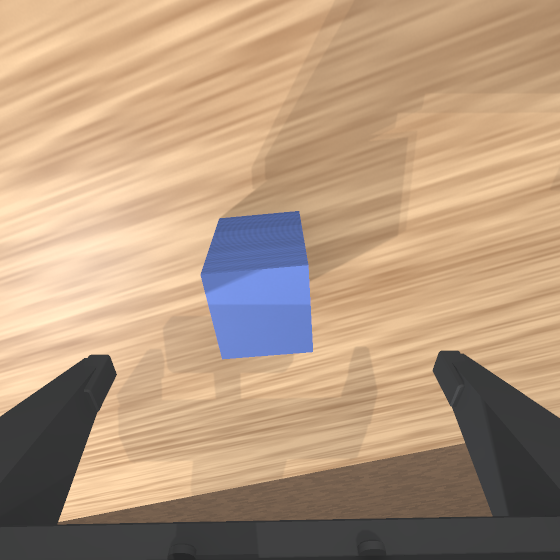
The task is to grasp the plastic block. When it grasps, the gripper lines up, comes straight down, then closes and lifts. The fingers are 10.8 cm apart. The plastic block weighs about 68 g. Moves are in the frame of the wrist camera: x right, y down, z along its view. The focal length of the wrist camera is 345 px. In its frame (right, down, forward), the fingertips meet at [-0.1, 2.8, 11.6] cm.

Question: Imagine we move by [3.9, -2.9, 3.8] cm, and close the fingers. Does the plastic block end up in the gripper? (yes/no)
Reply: no

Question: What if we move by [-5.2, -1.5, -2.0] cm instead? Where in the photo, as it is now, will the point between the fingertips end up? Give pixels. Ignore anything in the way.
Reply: [88, 325]

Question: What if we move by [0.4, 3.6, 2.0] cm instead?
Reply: [287, 442]
